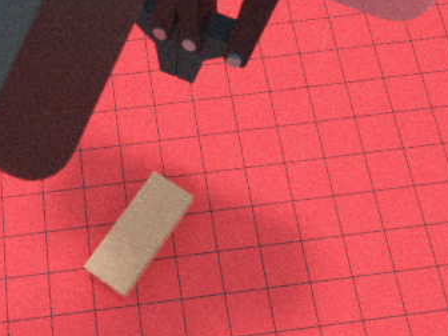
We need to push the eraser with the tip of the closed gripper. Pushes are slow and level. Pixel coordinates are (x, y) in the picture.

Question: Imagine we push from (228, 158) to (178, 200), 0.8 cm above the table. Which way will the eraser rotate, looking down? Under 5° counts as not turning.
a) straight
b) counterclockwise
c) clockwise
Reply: a
